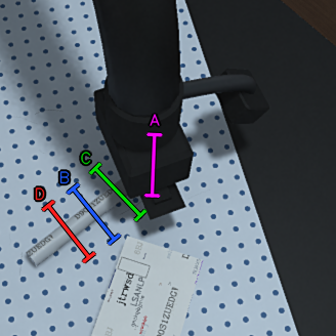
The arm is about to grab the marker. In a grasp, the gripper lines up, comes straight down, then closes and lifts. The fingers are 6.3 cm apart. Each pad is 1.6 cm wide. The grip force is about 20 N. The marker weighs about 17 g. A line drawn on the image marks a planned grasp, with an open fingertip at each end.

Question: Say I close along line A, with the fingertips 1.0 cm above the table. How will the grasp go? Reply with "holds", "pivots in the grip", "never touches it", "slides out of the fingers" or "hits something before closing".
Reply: slides out of the fingers
